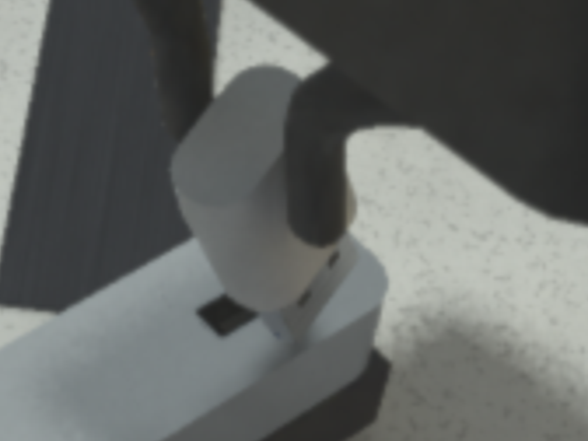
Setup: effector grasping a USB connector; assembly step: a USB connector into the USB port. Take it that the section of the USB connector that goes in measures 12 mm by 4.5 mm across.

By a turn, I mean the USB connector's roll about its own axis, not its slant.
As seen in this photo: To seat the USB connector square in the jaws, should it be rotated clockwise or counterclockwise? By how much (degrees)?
7° clockwise
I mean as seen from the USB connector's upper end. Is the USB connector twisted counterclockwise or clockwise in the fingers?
counterclockwise
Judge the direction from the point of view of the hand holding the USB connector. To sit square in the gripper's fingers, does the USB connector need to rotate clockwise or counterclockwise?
clockwise
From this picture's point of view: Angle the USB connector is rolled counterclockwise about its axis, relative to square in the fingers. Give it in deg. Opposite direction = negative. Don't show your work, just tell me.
7
